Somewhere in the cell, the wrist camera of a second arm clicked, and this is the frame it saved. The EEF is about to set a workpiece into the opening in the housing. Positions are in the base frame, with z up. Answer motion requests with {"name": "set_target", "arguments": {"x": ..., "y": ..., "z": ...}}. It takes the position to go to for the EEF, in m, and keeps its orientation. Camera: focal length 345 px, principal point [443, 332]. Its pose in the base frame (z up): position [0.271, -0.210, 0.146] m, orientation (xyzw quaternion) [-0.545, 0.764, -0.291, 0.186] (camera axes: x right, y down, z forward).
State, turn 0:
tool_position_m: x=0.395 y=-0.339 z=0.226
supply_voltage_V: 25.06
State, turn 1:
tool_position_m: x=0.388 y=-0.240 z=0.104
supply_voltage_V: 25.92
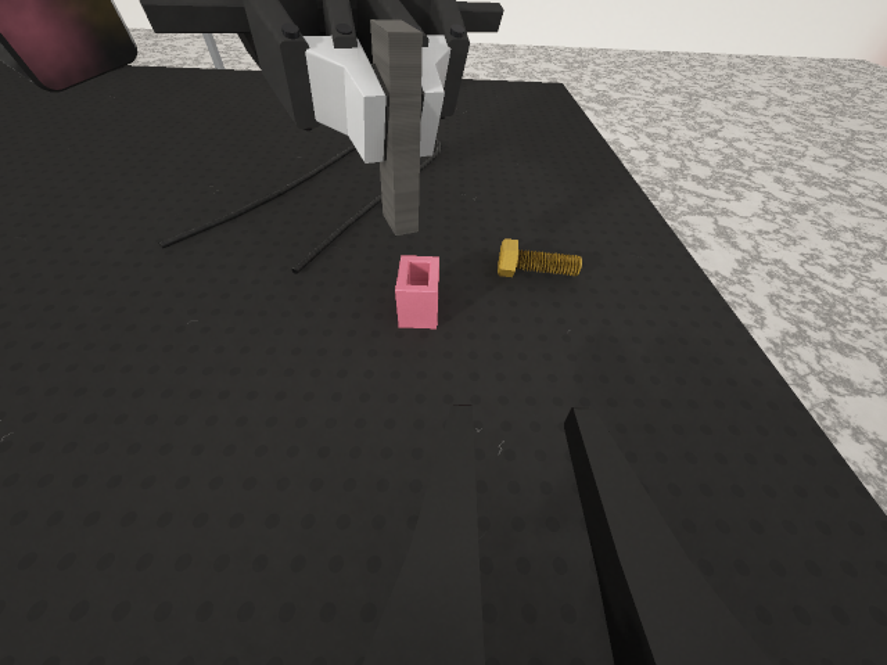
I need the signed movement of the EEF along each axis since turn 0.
x=-0.007 y=0.099 z=-0.122
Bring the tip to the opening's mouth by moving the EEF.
{"name": "set_target", "arguments": {"x": 0.390, "y": -0.248, "z": 0.075}}
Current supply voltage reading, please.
25.92 V
